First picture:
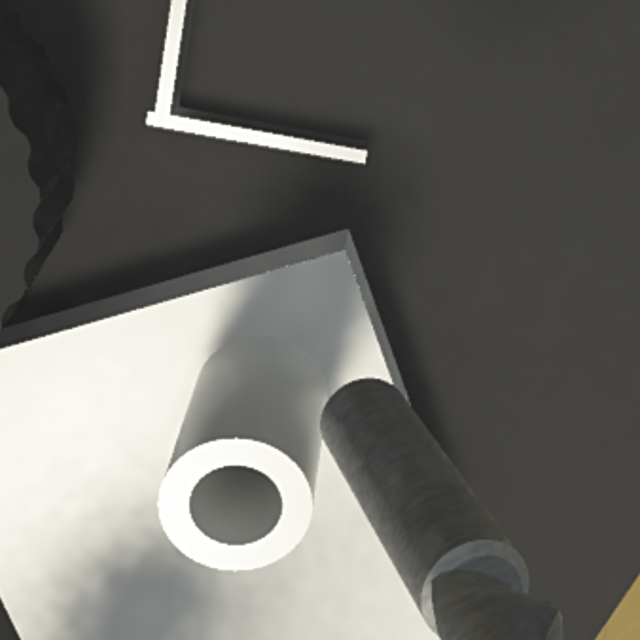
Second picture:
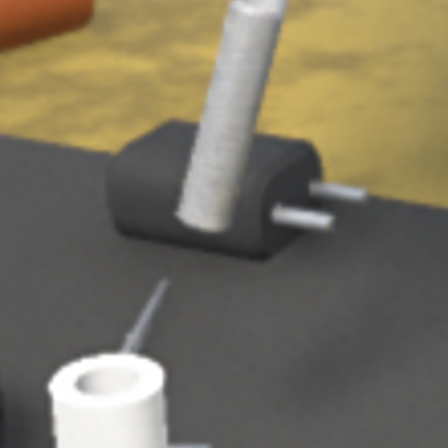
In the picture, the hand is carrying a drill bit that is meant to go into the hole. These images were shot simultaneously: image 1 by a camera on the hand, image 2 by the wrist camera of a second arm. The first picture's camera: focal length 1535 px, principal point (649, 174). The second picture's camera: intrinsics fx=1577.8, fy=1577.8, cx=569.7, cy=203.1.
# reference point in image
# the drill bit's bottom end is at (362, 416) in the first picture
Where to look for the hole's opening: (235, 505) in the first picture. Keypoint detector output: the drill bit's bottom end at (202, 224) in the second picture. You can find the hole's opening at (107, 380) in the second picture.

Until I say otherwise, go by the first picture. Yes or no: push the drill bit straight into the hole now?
No. Tilt the drill bit's back end 15° left and 8° to the far side, pivoting on its leading end. Shift the drill bit 12 mm left and 24 mm to the far side. Then push it straight in.
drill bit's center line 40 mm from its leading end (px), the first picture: (478, 595)
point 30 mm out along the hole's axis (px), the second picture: (92, 214)
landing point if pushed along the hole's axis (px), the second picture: (208, 319)
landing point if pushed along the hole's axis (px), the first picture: (369, 341)
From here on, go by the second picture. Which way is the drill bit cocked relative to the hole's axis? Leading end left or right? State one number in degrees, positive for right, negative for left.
-16
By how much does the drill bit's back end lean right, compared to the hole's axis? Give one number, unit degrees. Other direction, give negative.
16
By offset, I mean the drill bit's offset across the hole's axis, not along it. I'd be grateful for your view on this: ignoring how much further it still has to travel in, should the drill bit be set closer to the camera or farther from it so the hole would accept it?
closer
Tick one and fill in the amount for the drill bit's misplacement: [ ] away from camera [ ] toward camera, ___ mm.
Away from camera, 20 mm
